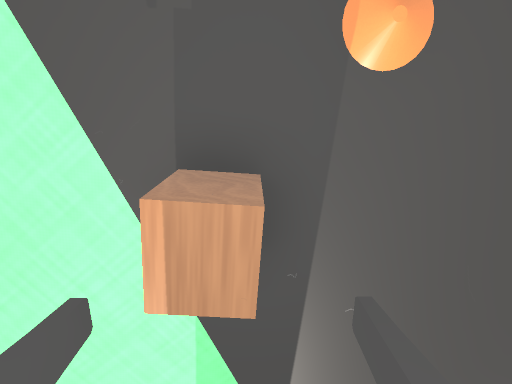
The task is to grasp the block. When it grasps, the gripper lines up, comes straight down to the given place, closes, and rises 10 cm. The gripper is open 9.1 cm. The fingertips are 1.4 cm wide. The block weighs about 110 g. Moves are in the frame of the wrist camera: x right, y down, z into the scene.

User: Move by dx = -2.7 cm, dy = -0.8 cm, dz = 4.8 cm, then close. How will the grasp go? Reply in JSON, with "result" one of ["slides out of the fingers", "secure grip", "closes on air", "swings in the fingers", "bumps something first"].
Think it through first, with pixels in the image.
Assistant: Open fingertips: [92, 257] and [268, 256]
Their height above the table: 4.3 cm
Way in: clear.
The fingers overlap it by 2.1 cm from their tips.
Width at the pads: 5.2 cm
Once gripped, the pads press on it head-on.
Weight: about 110 g
Center of mass: [211, 233], 0.8 cm horizontally from the middle of where it's gripped
The pads can hold that.
Answer: {"result": "secure grip"}
